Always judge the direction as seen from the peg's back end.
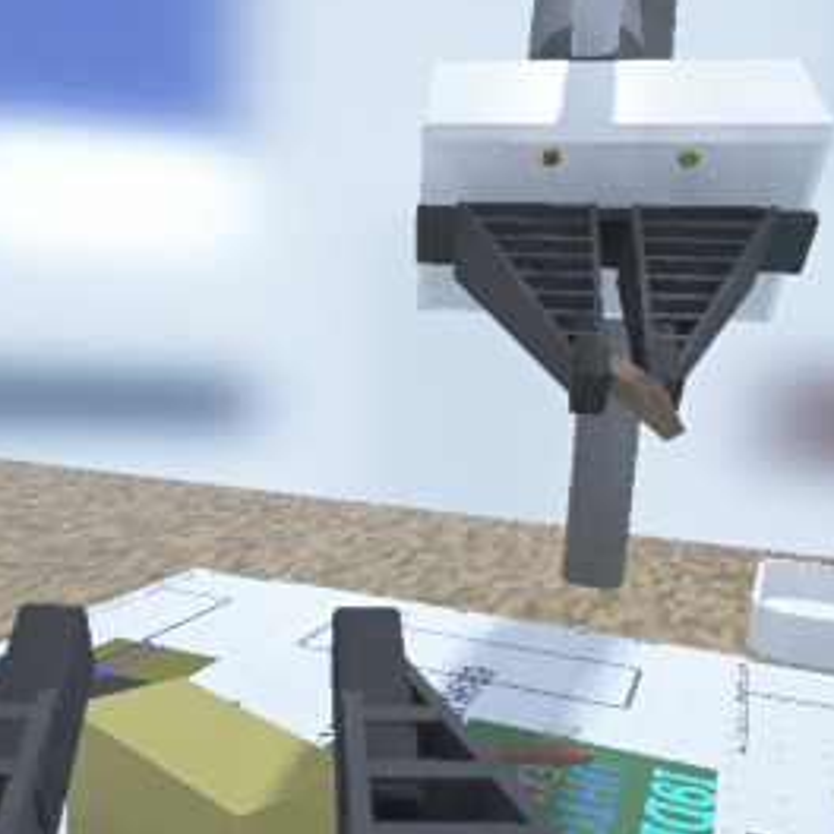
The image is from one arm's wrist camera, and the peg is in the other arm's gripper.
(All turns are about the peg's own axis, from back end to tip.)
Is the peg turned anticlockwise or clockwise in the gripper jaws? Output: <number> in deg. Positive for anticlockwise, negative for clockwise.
-31
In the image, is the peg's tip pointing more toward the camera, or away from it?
toward
